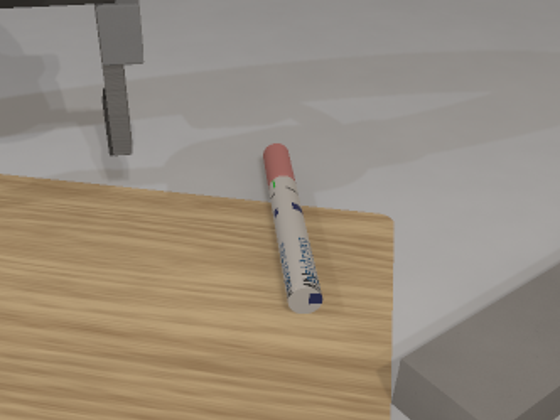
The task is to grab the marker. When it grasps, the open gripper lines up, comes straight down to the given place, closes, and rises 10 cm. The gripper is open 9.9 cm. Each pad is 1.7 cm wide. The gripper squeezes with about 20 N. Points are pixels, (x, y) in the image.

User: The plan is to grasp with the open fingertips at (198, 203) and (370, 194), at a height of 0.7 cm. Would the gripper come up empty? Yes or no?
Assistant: No
